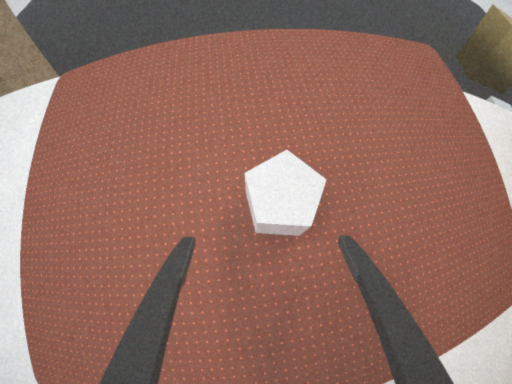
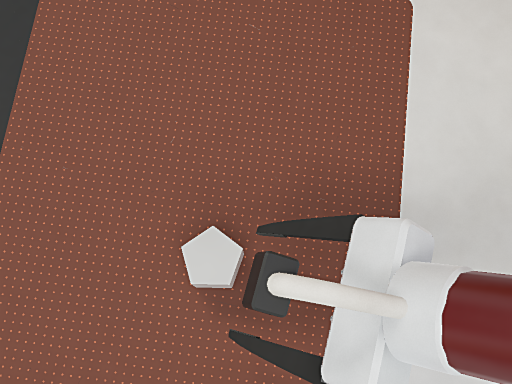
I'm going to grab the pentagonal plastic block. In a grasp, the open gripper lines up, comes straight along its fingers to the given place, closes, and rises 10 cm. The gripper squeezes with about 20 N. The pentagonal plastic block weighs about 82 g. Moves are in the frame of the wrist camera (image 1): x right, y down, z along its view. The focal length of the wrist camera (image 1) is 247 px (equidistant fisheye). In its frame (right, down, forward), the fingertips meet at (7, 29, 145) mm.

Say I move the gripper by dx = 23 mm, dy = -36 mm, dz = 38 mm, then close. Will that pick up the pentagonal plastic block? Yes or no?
Yes
